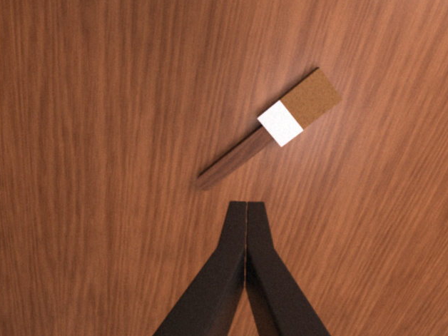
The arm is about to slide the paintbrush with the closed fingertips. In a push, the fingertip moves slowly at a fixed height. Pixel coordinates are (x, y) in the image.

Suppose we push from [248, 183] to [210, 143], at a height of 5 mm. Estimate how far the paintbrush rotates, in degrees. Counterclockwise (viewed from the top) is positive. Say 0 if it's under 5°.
-28
